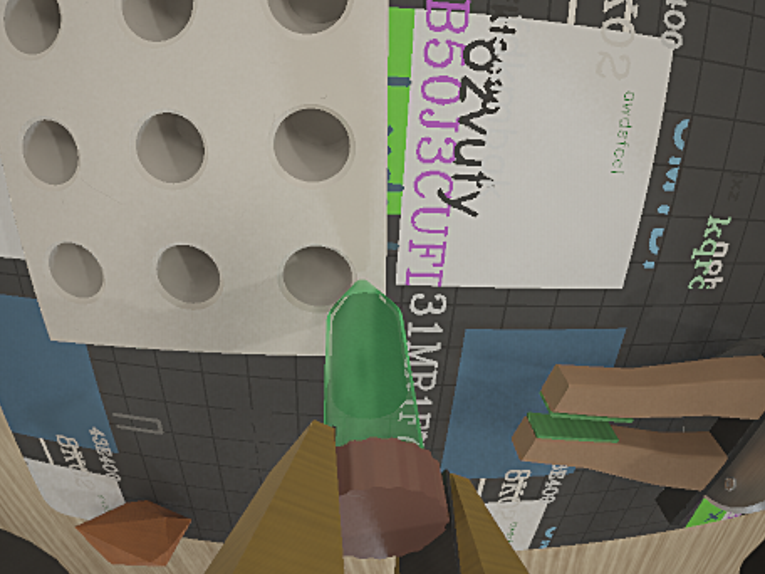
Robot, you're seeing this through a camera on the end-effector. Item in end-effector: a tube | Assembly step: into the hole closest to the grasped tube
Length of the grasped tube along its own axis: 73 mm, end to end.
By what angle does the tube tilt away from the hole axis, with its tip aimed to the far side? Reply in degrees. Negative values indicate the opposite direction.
-1

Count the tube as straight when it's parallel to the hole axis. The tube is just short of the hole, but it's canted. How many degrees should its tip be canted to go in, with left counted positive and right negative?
-3°
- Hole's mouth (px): (317, 279)
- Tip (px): (362, 286)
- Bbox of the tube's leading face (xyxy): [353, 279, 370, 293]
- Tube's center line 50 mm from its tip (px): (371, 427)
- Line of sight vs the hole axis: 31°
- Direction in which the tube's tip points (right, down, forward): [-0.06, -0.42, 0.90]
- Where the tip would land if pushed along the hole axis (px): (362, 281)
